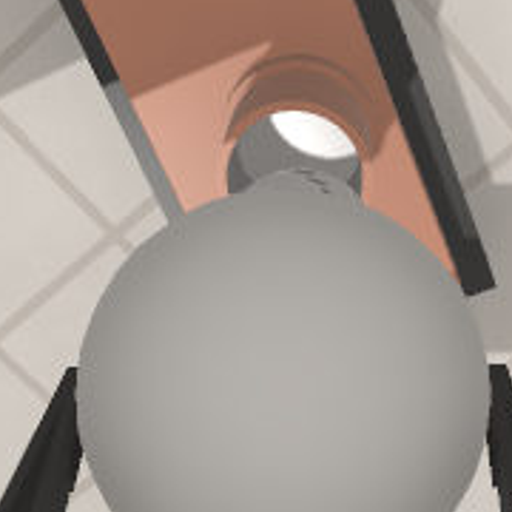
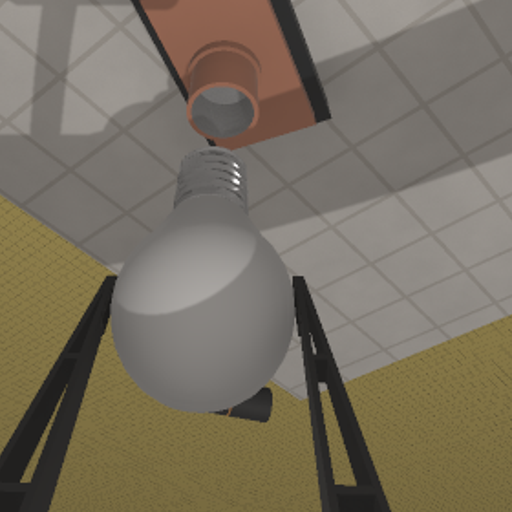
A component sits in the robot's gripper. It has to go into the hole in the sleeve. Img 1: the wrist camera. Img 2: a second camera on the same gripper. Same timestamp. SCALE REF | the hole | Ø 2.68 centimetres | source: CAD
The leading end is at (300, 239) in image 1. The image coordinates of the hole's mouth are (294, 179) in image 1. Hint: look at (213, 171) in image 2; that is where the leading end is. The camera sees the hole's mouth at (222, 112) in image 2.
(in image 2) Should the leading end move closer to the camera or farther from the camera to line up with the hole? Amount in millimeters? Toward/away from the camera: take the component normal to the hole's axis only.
1.0 mm closer
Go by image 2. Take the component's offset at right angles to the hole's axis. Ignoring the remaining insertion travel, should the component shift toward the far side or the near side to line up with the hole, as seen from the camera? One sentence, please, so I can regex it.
It should shift toward the near side.
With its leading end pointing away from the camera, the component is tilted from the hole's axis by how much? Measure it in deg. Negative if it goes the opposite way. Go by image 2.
0
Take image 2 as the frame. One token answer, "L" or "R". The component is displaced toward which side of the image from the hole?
L
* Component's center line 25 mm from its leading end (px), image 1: (294, 296)
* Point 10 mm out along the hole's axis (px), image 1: (292, 195)
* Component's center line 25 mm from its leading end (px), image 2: (209, 221)
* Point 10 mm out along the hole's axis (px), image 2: (221, 127)
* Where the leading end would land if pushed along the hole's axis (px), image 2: (217, 114)
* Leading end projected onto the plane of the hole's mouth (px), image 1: (306, 175)
